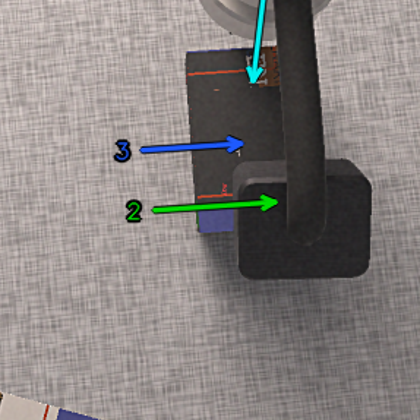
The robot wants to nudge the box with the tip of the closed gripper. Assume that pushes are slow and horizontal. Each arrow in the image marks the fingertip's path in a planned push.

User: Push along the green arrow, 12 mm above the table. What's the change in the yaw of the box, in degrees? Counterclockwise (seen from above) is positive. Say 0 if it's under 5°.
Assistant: 39

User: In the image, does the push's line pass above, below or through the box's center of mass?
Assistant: Below it

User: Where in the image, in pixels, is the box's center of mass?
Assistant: [250, 139]

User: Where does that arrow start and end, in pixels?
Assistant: From [154, 210] to [274, 202]
